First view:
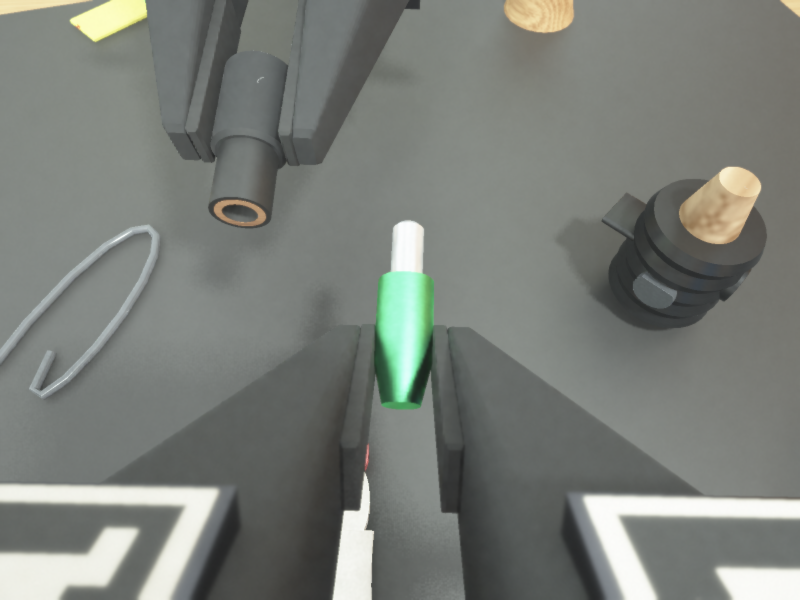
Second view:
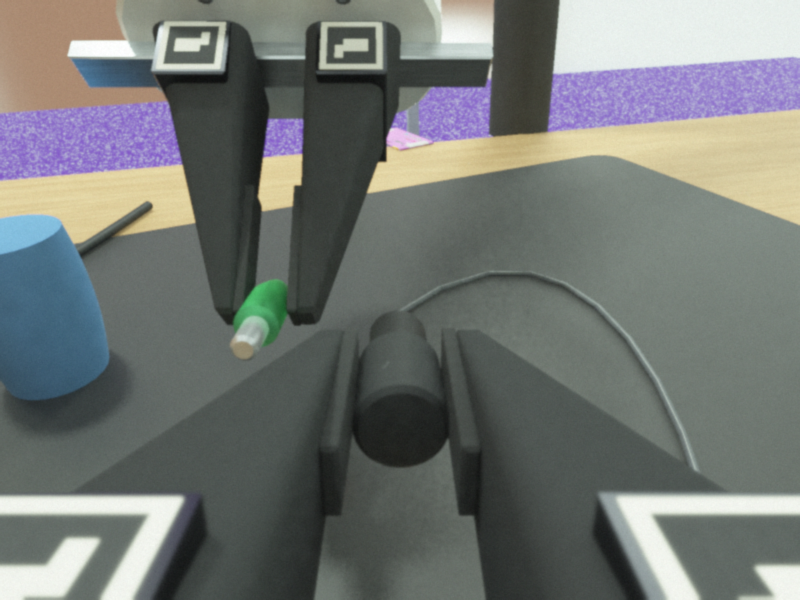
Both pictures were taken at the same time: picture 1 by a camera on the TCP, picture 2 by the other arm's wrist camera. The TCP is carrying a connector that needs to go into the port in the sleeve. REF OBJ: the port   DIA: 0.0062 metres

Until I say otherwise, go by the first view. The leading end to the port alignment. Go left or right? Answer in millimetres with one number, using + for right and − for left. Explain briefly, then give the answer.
Leading end at (408, 225), port at (240, 213)
Gap along the axis ≈ 0.2 mm
Pushed straight in, it lands at (408, 225)
Its miss has a component of 168.8 px right
Scale that way ≈ 5.74 px/mm
Offset = 168.8 / 5.74 = 29.4 mm
=> -29.4
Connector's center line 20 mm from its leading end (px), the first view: (404, 332)
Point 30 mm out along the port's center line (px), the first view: (214, 382)
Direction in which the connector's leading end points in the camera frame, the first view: [0.04, -0.93, 0.37]
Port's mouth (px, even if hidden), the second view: (397, 336)
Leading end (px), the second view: (243, 350)
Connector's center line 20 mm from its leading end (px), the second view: (265, 310)
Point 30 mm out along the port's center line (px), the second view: (395, 283)
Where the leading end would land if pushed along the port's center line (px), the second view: (242, 350)
